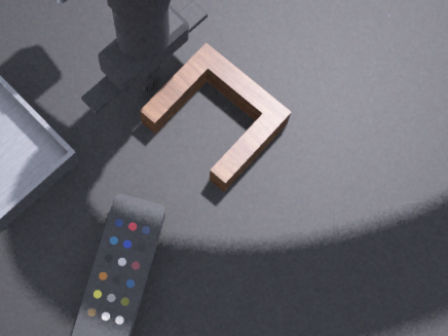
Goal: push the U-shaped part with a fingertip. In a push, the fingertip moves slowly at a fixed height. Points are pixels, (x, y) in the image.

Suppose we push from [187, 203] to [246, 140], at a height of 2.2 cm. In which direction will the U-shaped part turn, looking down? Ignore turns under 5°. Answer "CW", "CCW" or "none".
CCW
